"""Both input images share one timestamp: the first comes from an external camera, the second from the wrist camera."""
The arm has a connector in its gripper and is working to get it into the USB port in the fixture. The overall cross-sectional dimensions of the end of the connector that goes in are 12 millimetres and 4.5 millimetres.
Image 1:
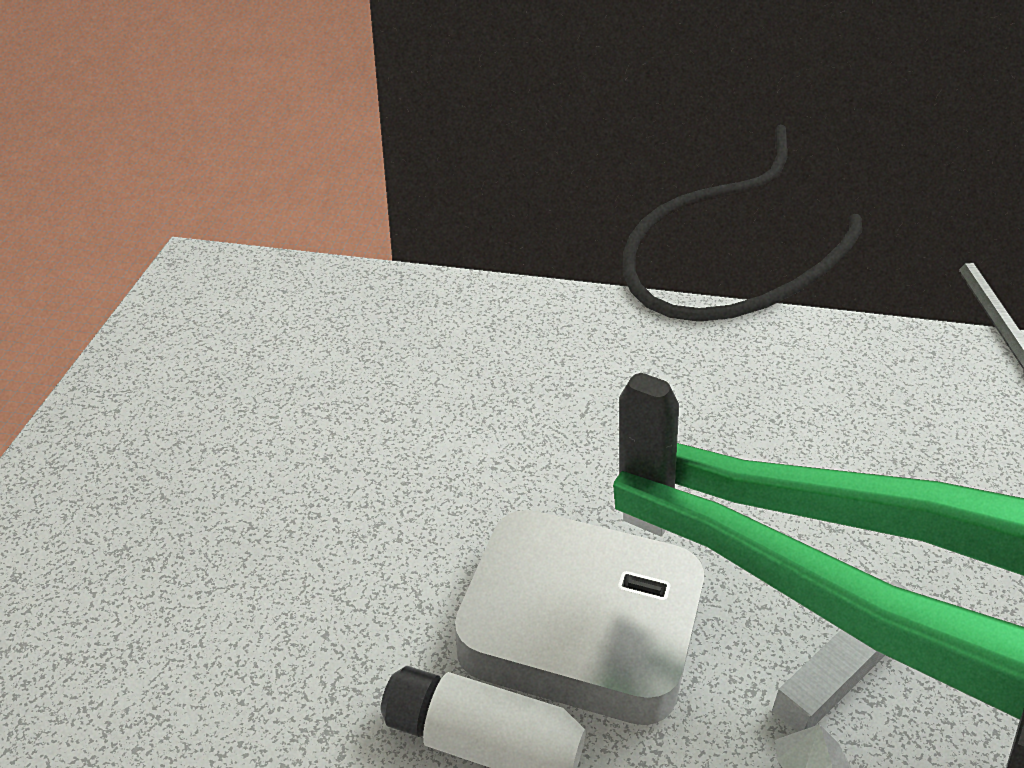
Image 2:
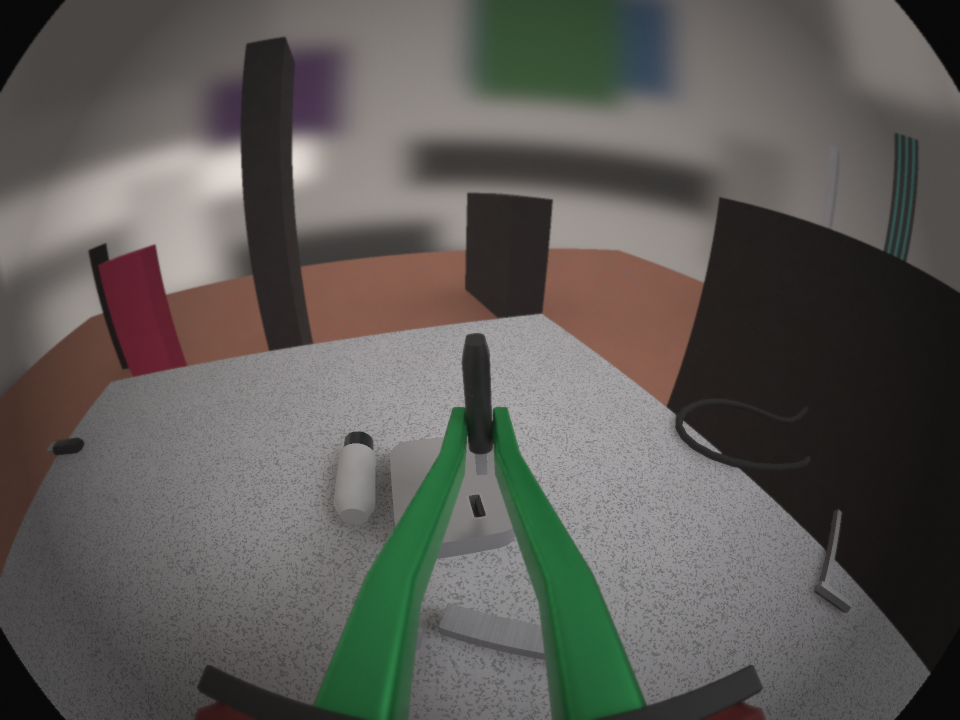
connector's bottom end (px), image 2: (482, 464)
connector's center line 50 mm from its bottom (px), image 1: (649, 395)
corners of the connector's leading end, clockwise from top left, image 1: (630, 510), (668, 526), (661, 537), (622, 521)

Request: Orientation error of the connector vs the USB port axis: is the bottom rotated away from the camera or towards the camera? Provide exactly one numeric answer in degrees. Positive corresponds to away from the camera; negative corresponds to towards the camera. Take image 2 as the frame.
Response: -2.2
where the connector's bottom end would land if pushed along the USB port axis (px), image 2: (480, 501)

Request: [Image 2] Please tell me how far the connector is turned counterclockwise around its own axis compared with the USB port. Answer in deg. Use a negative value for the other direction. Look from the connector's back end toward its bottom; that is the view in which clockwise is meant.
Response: -13.9
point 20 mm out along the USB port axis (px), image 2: (478, 476)
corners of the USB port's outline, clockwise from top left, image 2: (468, 495), (479, 494), (486, 515), (474, 518)
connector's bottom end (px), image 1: (645, 523)
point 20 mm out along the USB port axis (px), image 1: (650, 540)
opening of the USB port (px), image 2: (476, 505)
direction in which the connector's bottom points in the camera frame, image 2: [0.05, 0.89, 0.45]

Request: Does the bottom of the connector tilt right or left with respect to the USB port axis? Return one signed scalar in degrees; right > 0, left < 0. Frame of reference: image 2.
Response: +4.5

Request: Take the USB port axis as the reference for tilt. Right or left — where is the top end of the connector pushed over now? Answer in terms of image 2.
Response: It is pushed over to the left.
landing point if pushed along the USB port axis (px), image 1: (638, 578)
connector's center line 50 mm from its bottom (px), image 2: (475, 350)

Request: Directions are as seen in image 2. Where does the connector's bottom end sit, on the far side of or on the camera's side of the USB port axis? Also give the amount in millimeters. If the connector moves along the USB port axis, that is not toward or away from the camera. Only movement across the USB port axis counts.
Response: far side, 3 mm
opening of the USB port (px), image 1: (644, 585)
